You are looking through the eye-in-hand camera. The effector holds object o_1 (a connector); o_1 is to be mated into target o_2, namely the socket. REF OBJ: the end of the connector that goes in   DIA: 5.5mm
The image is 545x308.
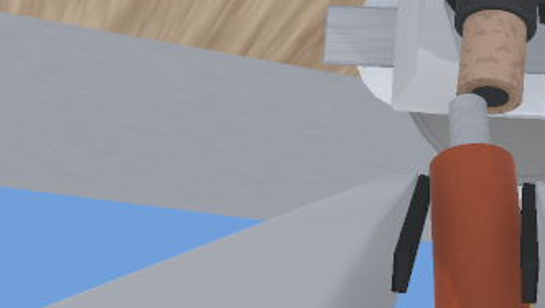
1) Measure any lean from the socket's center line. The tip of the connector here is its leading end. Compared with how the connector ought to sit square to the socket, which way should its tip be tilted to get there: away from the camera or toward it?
Toward it

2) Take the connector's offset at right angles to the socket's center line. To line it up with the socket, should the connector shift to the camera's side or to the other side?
the camera's side

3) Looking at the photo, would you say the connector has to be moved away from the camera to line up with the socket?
No

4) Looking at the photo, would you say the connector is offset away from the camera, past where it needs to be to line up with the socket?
Yes

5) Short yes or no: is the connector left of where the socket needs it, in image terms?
Yes

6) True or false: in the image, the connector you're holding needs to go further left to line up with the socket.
False

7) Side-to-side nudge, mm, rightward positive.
3.2 mm

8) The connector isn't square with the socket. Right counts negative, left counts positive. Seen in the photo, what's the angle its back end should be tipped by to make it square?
8.3°

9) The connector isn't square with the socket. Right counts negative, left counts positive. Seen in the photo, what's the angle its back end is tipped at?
-8.3°
